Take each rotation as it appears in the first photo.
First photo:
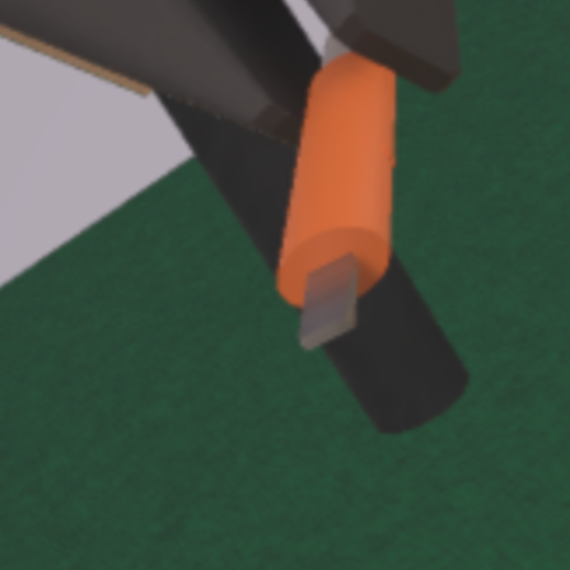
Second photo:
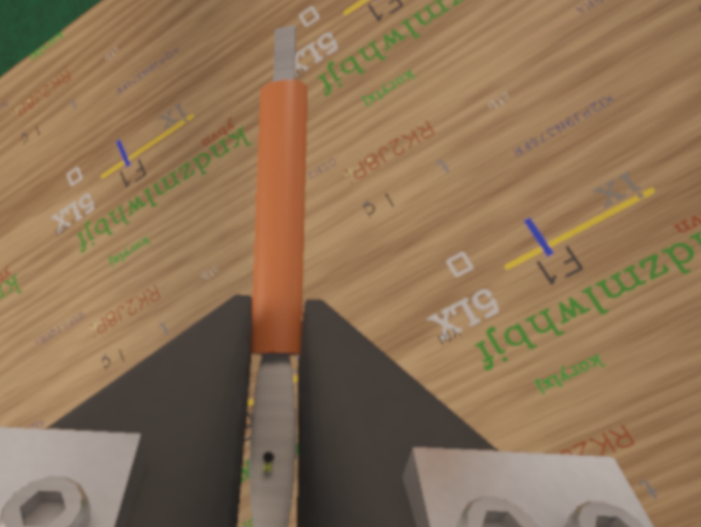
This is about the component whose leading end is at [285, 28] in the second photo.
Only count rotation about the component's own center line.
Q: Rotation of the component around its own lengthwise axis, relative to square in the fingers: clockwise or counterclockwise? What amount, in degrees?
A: 19.5° clockwise
